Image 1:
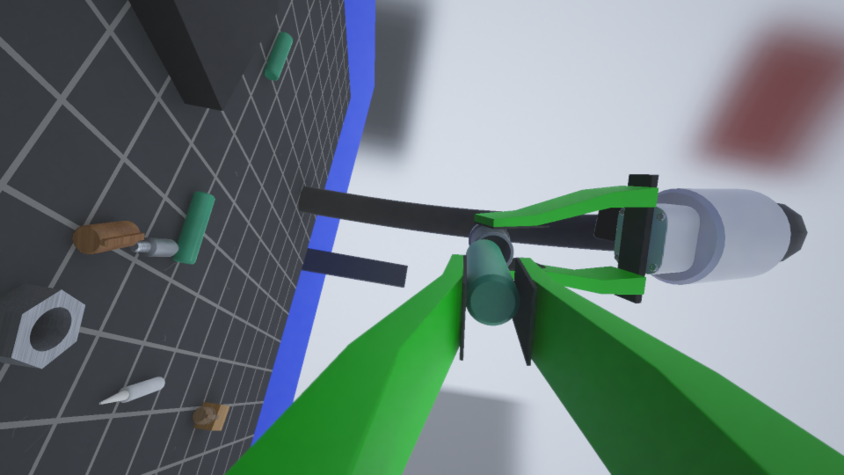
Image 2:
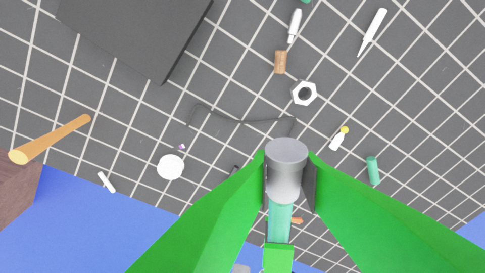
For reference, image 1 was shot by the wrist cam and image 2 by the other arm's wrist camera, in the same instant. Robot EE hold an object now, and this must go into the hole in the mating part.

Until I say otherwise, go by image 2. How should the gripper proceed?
Move the object 0.6 mm to the right and 5.5 mm toward the viewer. Then slide it straight in.
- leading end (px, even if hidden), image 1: (483, 256)
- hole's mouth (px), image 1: (492, 252)
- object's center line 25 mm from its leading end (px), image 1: (485, 268)
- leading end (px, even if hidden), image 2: (281, 194)
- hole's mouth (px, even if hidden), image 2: (282, 191)
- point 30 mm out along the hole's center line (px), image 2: (280, 217)
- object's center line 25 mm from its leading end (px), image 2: (279, 215)
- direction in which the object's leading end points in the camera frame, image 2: [-0.05, -0.82, -0.56]
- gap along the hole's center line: 10.5 mm
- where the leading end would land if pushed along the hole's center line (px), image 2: (282, 185)
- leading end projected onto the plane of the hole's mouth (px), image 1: (482, 252)
